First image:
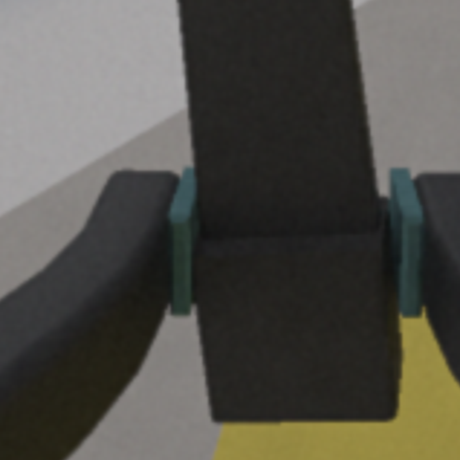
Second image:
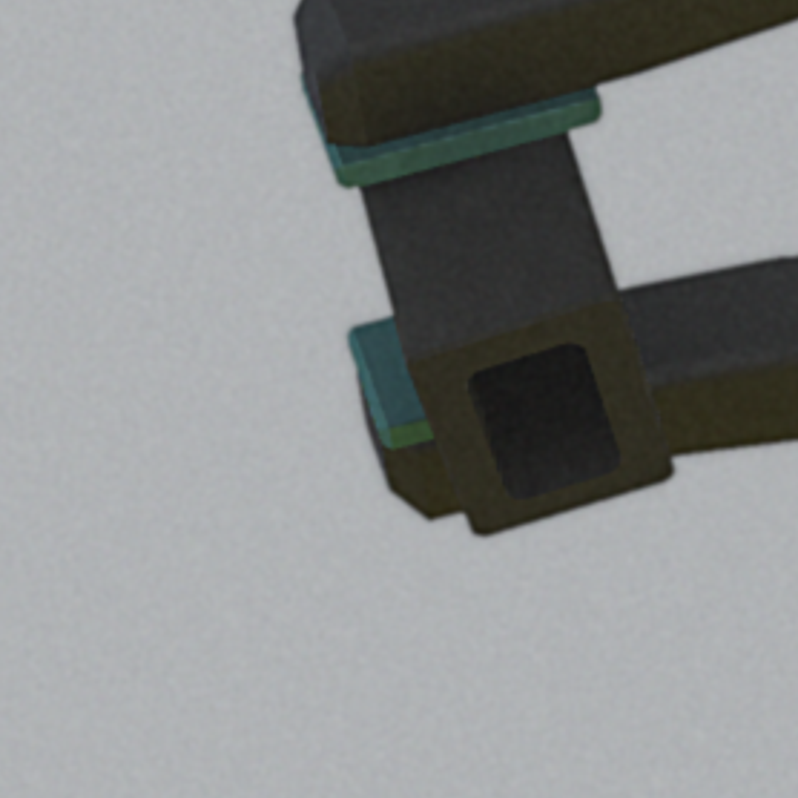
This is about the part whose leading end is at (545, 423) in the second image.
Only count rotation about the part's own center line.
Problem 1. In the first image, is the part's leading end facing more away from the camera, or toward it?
away

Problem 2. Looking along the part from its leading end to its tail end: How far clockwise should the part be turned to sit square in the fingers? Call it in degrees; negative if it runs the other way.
+8
